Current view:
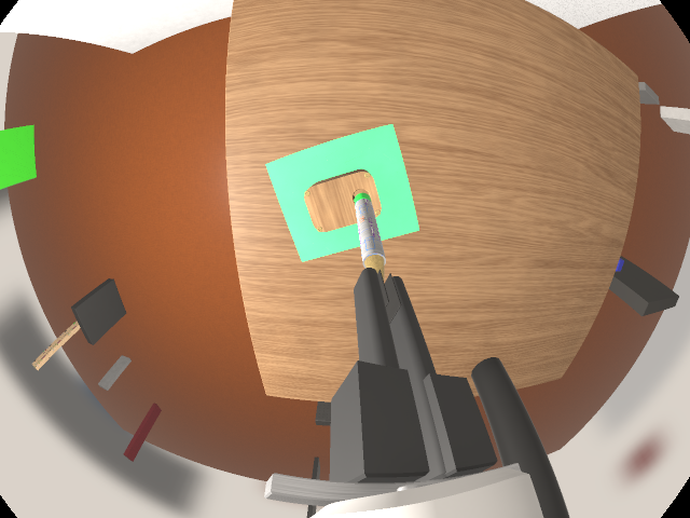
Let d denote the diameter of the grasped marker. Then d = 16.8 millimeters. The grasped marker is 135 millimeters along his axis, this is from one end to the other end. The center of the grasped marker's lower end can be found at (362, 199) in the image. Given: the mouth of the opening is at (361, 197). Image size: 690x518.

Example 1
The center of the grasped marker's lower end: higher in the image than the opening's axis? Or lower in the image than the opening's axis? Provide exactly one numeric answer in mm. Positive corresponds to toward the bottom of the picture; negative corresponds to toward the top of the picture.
1
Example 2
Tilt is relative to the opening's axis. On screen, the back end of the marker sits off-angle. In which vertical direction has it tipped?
Down
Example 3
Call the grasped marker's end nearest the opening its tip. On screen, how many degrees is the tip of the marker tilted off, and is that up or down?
17°, up
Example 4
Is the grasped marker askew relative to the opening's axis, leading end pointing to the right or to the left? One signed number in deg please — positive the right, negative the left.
-4
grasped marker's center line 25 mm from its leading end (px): (364, 212)
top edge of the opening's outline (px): (361, 189)
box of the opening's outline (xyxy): [353, 189, 369, 205]
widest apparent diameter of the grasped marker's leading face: 15 px
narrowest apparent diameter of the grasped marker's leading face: 13 px
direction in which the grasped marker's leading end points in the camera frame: [-0.02, -0.65, 0.76]
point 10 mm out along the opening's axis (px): (361, 199)
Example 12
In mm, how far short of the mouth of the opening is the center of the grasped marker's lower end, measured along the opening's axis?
Hard to tell from nearly end-on: about 0 to 20 mm. A side view would help.
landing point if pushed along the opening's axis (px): (362, 198)
